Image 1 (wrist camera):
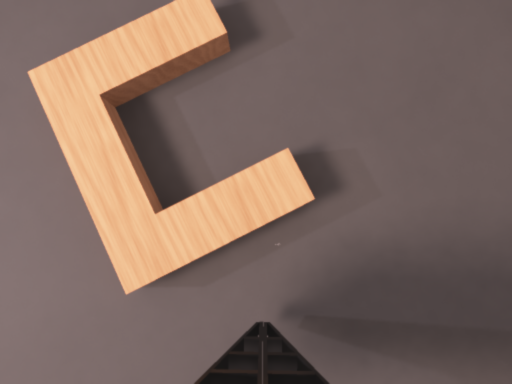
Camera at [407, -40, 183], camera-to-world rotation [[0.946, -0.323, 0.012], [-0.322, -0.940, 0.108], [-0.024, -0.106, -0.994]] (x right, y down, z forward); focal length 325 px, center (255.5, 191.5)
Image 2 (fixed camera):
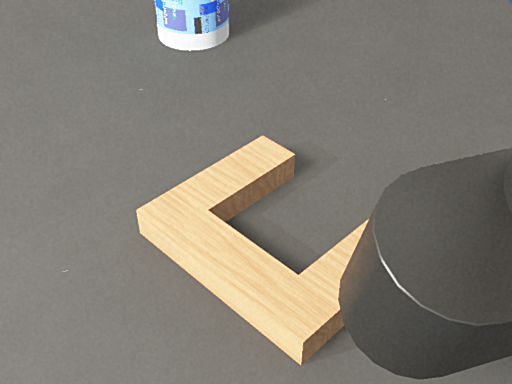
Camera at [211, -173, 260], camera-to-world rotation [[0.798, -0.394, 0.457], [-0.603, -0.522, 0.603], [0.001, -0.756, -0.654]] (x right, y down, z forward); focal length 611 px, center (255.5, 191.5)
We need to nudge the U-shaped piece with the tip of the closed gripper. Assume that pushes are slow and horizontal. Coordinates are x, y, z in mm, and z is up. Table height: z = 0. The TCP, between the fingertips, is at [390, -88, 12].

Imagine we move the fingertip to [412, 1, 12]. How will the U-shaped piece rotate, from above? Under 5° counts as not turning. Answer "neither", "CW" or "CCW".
CCW
